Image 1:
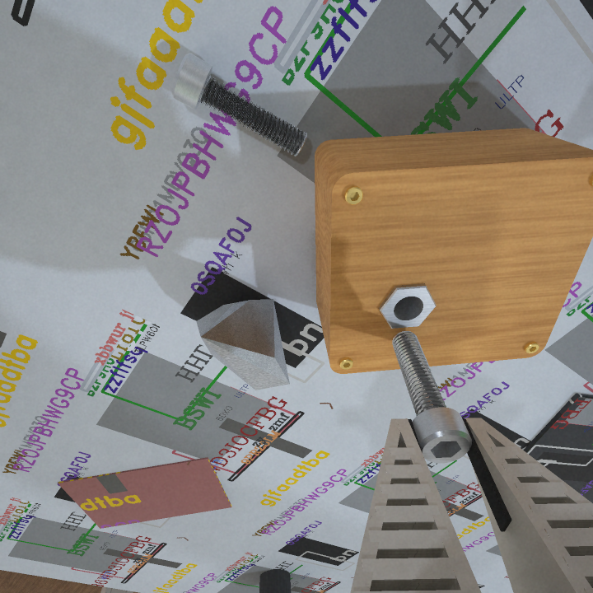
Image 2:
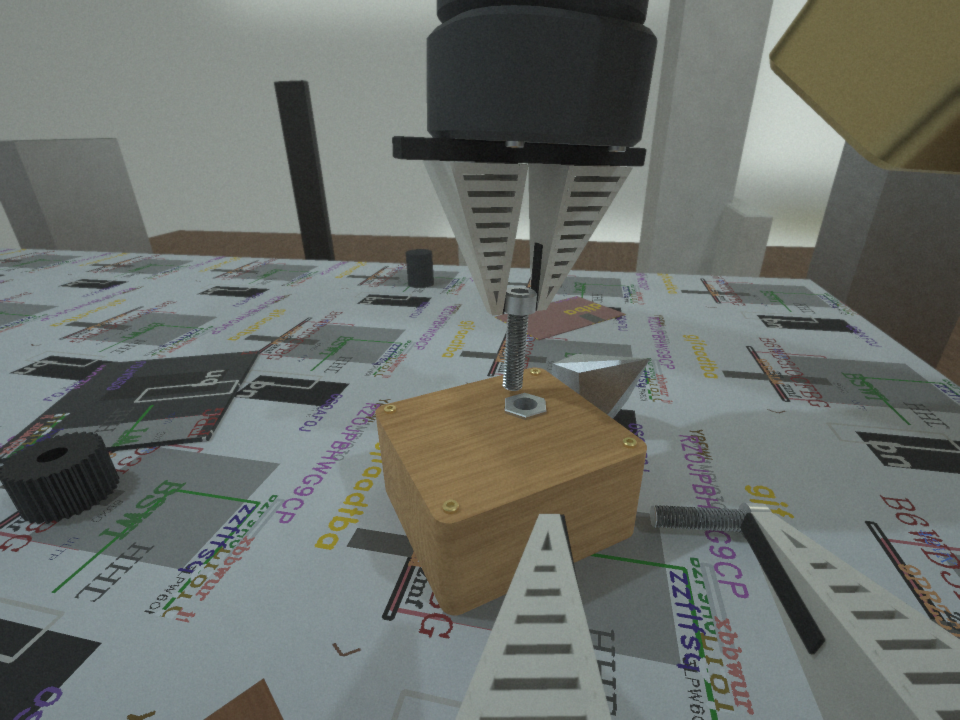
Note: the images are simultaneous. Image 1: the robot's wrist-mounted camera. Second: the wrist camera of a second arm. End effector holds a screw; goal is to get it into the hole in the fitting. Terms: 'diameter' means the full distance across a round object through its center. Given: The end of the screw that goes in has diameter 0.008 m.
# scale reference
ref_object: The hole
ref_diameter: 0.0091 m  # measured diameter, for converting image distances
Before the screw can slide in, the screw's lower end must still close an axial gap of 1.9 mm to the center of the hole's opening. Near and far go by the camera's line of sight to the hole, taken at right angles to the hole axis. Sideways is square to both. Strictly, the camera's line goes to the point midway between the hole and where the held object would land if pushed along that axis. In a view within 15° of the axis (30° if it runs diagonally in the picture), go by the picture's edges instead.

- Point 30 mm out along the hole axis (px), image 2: (527, 329)

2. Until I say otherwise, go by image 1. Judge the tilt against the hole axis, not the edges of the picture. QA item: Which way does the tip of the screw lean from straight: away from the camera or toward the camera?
The tip leans 2° away from the camera.

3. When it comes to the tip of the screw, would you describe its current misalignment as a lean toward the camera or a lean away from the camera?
Away
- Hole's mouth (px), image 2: (525, 403)
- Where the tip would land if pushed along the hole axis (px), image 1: (402, 336)
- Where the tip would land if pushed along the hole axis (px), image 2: (512, 390)

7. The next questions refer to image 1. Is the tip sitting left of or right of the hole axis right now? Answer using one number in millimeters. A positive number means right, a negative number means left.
-5

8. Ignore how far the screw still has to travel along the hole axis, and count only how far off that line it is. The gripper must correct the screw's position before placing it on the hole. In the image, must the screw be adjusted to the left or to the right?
To the right
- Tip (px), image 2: (512, 386)
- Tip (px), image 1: (404, 340)
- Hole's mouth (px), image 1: (408, 308)
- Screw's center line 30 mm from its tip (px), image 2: (518, 314)

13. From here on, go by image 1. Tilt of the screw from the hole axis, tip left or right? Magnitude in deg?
Right, 3°

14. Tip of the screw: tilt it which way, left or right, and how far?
3° to the left

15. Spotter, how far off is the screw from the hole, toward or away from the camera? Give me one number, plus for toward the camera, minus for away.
-9 mm

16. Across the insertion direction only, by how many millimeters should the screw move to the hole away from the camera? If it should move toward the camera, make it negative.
-9 mm
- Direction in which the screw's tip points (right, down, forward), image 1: [-0.01, -0.56, 0.83]
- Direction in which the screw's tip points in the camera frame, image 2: [-0.04, 0.91, 0.41]
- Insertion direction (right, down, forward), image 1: [-0.08, -0.56, 0.83]
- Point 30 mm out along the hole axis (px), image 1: (449, 382)

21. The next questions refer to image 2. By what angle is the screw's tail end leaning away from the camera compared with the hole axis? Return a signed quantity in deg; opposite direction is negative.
+2

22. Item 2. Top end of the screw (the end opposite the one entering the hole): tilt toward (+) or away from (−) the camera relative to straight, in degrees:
-2°

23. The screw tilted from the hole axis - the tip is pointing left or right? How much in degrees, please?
Left, 3°

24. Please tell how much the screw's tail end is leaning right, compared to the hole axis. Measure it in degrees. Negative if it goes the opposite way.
+3
